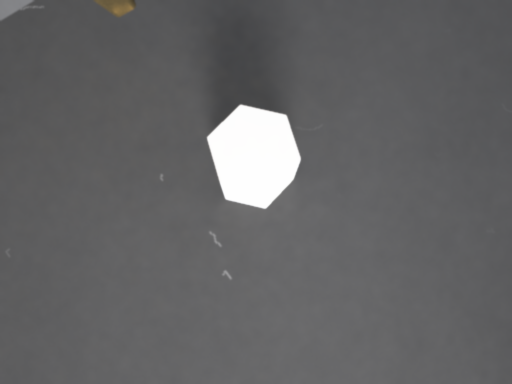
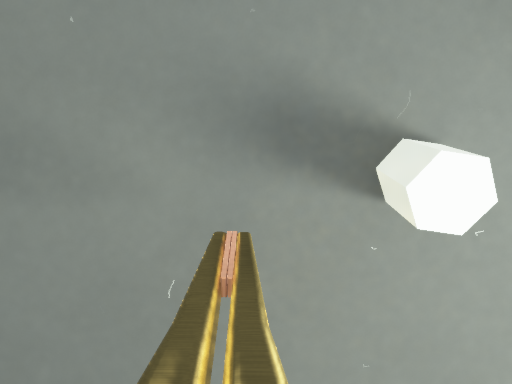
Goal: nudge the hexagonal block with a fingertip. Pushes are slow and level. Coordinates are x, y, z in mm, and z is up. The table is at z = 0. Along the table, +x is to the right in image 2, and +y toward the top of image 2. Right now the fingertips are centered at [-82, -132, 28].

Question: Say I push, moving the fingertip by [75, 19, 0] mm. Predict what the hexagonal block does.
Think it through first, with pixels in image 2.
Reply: The push goes from [232, 239] to [423, 196].
In image 2, it goes mostly right.
The center of mass is at [430, 182]. Projected to the push's height, it's at [443, 190].
The push's line passes through the center of mass.
Pushing right, through the center of mass, slides it with almost no turn.
Answer: It slides along with almost no turn.

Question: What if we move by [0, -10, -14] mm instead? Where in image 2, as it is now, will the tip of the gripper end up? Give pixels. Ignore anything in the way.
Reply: [235, 247]
